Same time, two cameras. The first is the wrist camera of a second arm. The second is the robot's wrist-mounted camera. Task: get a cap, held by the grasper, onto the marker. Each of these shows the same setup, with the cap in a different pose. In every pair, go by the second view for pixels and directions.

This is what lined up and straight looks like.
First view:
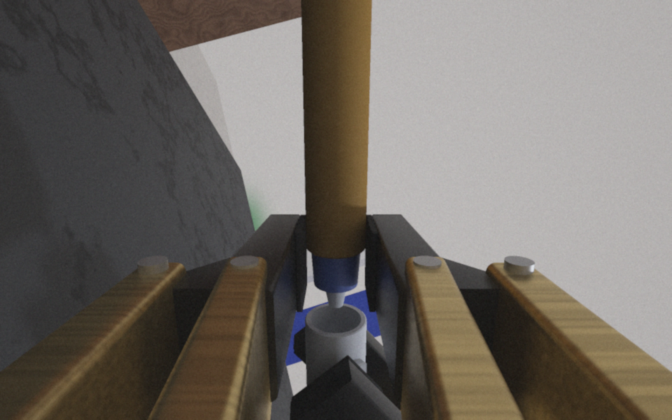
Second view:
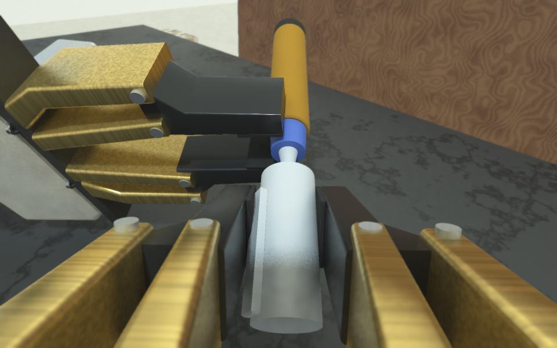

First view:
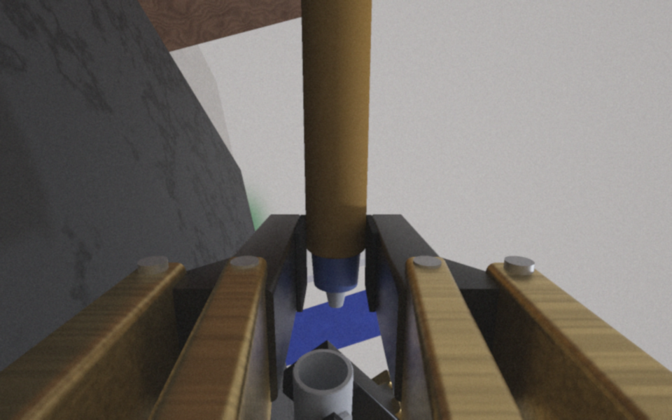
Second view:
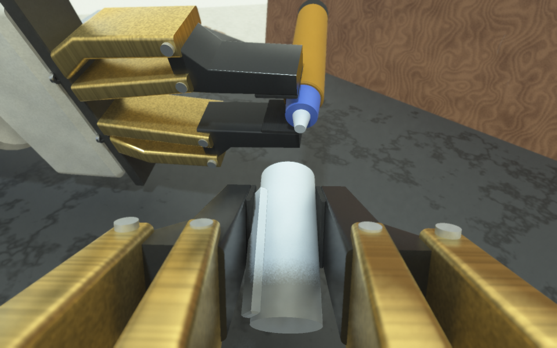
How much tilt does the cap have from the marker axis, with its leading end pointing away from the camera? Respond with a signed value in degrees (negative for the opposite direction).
0
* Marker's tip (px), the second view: (299, 129)
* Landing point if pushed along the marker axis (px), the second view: (293, 136)

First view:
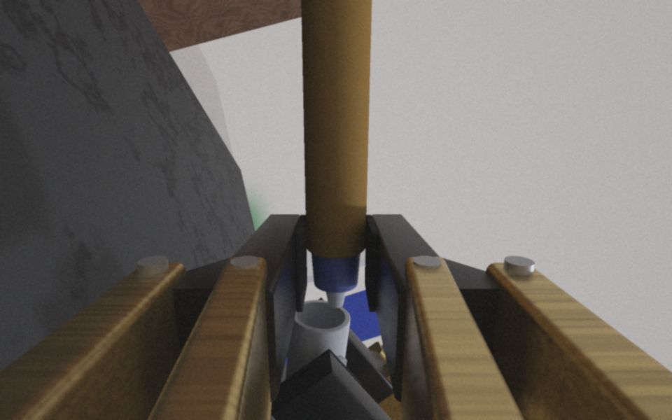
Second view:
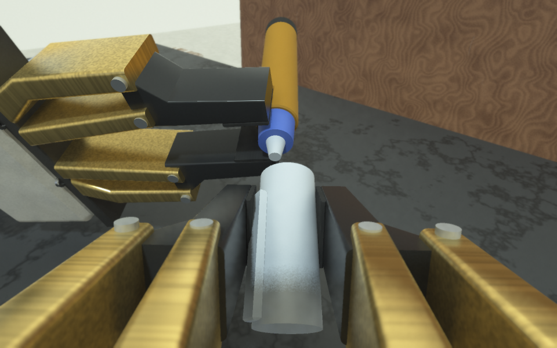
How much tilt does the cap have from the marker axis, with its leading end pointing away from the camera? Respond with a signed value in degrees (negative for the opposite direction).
-6
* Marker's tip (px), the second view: (274, 156)
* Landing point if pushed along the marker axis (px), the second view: (287, 165)

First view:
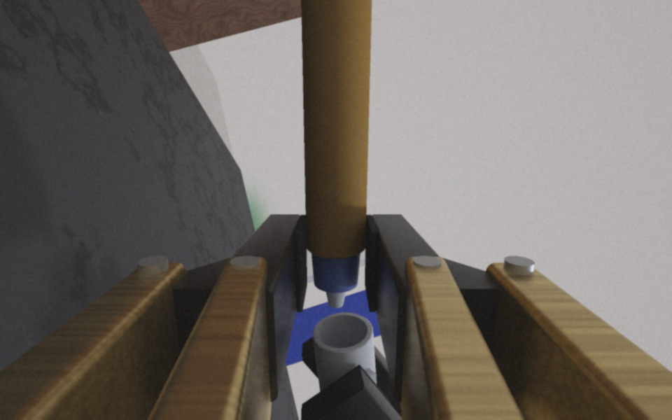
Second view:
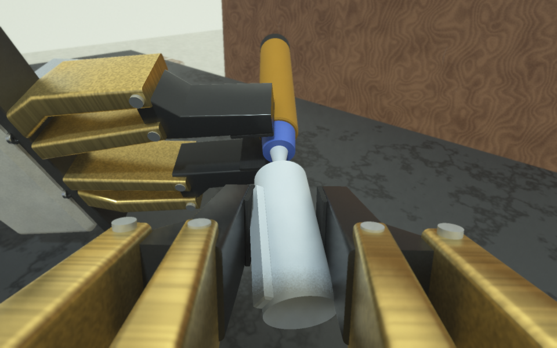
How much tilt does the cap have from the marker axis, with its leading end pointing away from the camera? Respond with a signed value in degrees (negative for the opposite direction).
5
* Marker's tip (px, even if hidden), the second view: (279, 165)
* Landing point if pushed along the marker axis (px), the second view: (279, 161)

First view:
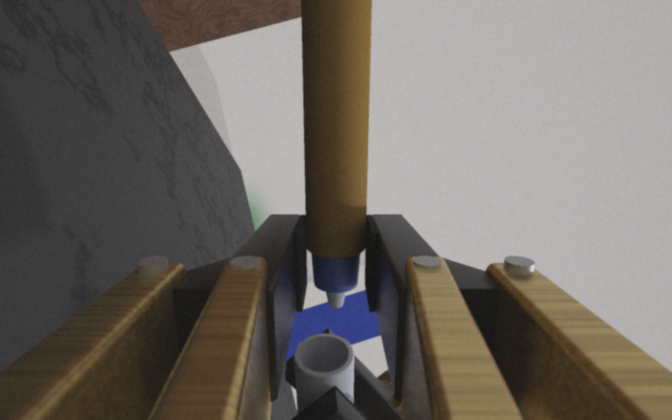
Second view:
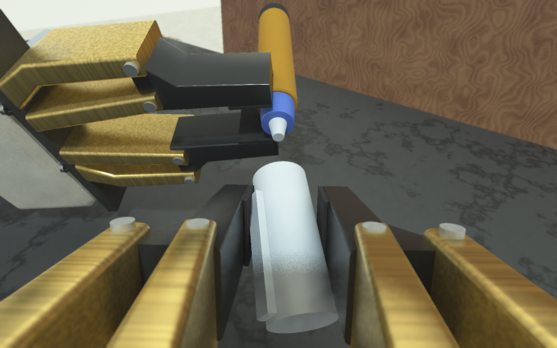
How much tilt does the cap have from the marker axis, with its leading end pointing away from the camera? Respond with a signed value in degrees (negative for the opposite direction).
1
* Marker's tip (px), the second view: (278, 137)
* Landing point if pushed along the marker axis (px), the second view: (277, 144)
